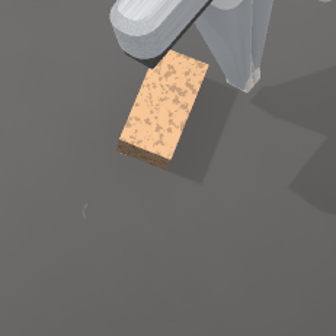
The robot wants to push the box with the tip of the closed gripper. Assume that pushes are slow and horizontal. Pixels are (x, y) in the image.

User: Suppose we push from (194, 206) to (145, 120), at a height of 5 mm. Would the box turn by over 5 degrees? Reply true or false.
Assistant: true
